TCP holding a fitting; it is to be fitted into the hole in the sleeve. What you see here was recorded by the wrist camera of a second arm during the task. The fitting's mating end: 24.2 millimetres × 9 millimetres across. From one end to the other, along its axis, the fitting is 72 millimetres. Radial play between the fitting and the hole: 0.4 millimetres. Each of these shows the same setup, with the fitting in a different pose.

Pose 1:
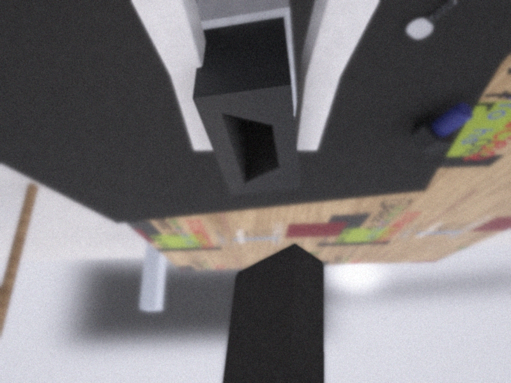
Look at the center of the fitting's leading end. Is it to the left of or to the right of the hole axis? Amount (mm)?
5 mm right

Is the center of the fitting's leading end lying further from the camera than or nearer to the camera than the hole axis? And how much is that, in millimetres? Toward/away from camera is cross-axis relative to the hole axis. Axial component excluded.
0 mm

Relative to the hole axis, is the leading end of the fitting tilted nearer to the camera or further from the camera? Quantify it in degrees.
5 degrees nearer

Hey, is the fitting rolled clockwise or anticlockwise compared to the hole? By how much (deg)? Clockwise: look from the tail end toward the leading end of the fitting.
35 degrees clockwise
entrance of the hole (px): (255, 150)
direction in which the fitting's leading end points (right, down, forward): [0.09, -0.87, 0.48]

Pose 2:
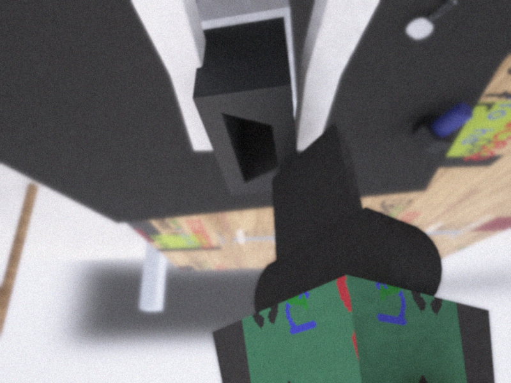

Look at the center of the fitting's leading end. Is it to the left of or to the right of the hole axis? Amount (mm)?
14 mm right

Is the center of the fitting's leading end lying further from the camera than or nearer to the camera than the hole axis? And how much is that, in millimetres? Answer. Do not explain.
4 mm further

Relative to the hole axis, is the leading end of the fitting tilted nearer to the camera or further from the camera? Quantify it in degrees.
0 degrees

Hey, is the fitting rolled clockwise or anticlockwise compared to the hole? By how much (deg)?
41 degrees clockwise
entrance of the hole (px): (255, 150)
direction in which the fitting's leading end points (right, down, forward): [-0.01, -0.83, 0.56]

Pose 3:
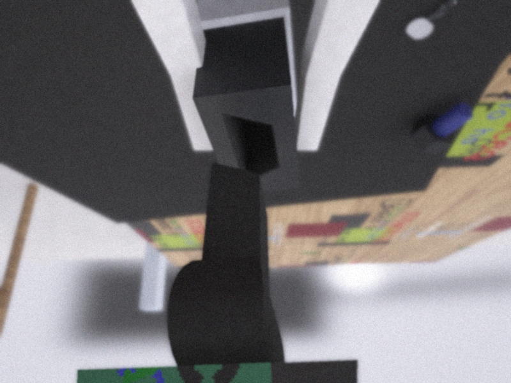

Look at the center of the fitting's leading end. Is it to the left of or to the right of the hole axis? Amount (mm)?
3 mm left

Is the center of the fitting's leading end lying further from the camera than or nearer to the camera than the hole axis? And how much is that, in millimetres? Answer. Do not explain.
2 mm further

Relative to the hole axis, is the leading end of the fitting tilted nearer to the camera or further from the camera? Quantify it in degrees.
4 degrees further

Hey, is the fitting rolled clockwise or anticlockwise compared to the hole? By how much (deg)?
1 degree clockwise
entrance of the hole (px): (255, 150)
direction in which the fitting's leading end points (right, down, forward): [0.00, -0.79, 0.62]

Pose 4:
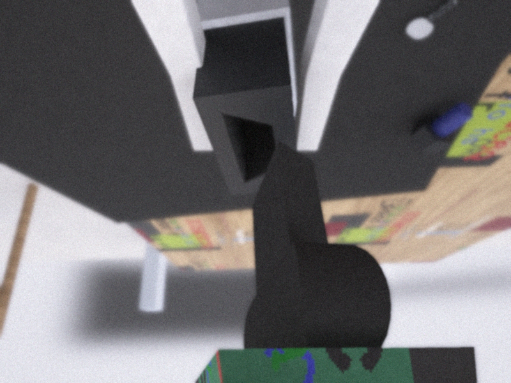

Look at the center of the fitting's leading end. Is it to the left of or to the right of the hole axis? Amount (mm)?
6 mm right

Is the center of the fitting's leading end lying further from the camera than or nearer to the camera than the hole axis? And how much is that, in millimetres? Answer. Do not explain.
1 mm nearer

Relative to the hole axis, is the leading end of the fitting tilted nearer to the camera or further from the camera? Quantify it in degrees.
0 degrees

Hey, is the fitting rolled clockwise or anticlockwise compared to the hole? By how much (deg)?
22 degrees clockwise
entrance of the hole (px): (255, 150)
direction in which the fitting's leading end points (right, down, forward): [-0.05, -0.83, 0.56]

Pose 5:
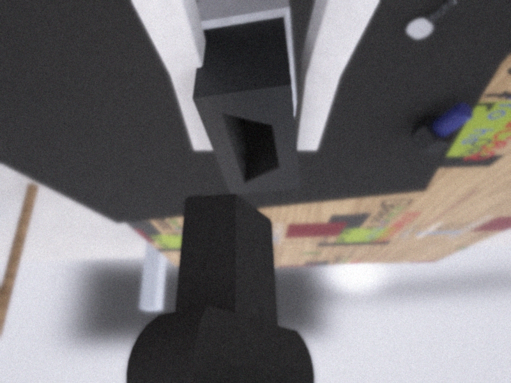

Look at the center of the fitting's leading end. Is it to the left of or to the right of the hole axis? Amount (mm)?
4 mm left

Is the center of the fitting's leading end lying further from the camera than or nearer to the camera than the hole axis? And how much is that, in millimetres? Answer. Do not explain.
3 mm further

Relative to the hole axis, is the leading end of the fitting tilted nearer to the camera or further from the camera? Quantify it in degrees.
3 degrees nearer

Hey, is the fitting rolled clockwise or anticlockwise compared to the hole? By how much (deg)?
23 degrees anticlockwise
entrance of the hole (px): (255, 150)
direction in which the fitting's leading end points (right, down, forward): [-0.03, -0.86, 0.52]

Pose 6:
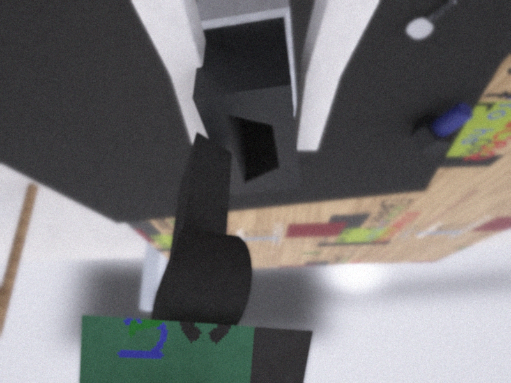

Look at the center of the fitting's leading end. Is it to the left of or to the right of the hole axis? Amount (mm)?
12 mm left

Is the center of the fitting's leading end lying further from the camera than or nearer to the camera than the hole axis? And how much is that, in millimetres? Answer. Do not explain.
3 mm further

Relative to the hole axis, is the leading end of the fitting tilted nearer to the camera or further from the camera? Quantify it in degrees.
5 degrees nearer

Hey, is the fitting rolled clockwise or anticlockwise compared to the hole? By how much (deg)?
28 degrees clockwise
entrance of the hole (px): (255, 150)
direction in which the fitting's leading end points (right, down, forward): [0.02, -0.87, 0.49]

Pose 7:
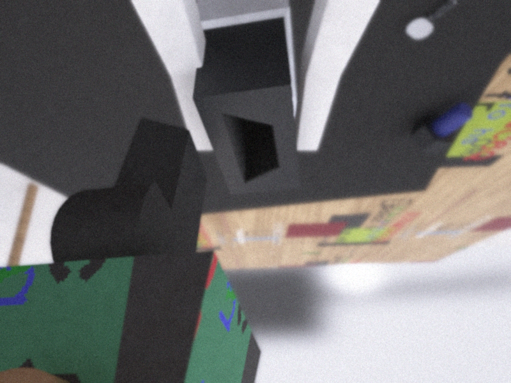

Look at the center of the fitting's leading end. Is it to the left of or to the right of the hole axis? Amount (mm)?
18 mm left

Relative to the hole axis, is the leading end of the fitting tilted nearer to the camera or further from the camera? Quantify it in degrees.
8 degrees further

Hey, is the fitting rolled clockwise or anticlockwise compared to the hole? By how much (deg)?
0 degrees
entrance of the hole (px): (255, 150)
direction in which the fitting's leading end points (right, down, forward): [0.01, -0.75, 0.66]

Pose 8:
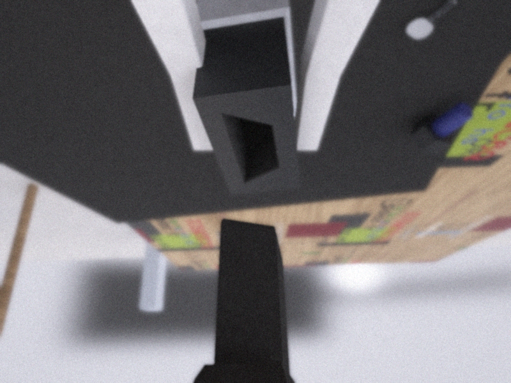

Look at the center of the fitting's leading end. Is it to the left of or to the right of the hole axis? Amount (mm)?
0 mm

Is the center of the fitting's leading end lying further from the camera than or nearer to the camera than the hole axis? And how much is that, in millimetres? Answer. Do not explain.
0 mm

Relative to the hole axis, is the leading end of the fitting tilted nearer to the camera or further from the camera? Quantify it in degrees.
0 degrees

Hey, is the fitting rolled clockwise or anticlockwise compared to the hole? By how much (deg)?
0 degrees
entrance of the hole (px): (255, 150)
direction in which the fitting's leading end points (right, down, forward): [-0.01, -0.83, 0.56]
